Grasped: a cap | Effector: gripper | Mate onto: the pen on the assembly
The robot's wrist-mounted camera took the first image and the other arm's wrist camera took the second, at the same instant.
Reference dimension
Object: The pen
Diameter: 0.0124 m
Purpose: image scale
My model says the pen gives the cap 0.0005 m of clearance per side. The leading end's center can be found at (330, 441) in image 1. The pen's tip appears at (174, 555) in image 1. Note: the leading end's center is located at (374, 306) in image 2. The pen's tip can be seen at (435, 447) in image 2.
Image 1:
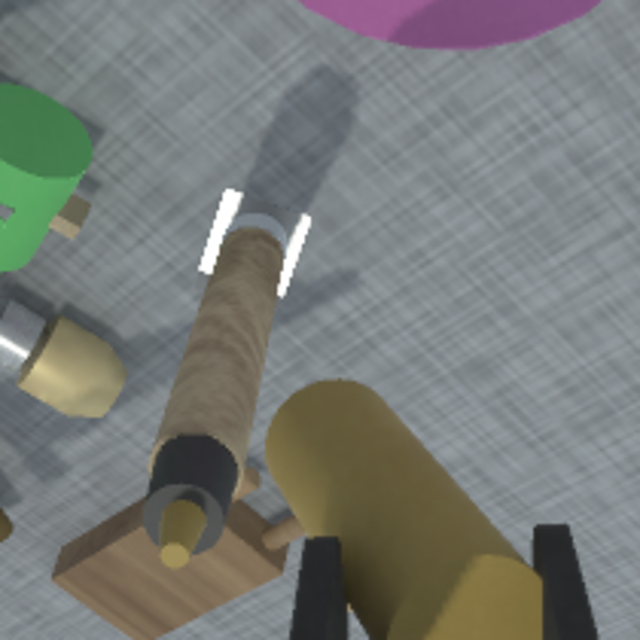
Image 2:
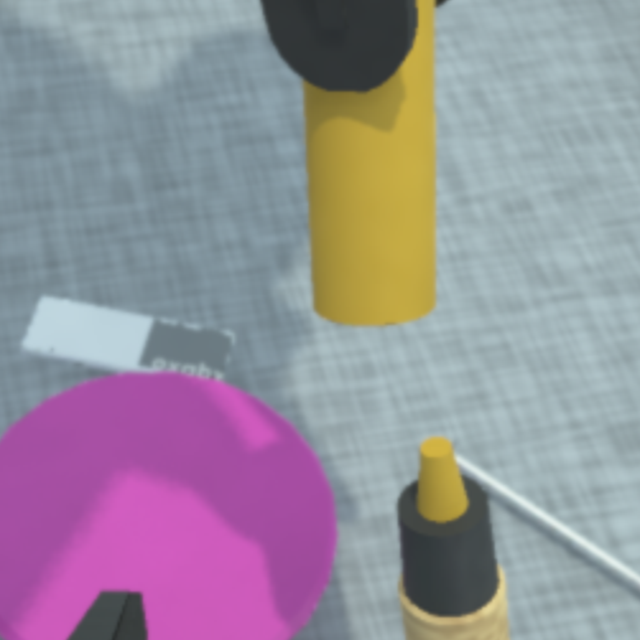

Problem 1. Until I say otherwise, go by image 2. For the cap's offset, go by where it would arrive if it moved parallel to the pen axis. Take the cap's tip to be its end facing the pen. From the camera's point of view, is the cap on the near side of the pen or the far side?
The far side.
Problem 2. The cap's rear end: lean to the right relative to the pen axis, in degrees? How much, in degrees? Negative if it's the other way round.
6
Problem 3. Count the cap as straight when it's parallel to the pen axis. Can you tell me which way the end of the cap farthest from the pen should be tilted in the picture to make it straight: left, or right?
Left
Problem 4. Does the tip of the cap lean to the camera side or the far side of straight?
It leans to the camera side, by 17°.
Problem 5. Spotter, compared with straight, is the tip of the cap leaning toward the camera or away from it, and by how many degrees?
Toward the camera, 17°
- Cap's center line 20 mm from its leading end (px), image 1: (380, 510)
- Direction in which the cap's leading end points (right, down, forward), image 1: [-0.33, -0.44, 0.84]
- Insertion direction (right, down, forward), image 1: [-0.03, -0.51, 0.86]
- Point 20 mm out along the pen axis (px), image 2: (420, 310)
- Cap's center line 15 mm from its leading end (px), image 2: (371, 197)
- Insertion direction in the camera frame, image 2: [0.17, 0.76, 0.62]
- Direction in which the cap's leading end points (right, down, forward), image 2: [0.06, 0.92, 0.39]
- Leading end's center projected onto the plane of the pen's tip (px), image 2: (376, 322)
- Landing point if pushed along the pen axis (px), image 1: (330, 432)
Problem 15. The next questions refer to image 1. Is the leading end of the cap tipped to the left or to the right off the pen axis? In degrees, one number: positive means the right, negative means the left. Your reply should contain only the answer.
-17
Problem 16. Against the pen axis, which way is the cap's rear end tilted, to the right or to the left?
Right
